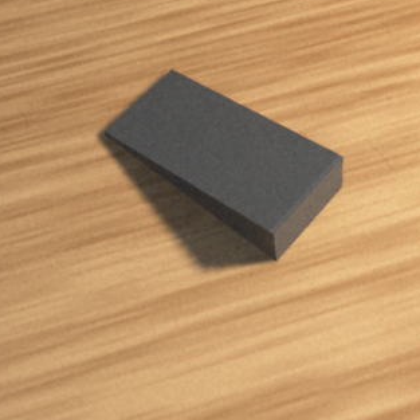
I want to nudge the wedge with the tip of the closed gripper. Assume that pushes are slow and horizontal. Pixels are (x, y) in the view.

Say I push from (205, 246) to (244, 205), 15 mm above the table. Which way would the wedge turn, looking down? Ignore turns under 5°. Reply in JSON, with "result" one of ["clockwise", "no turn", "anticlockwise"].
{"result": "anticlockwise"}
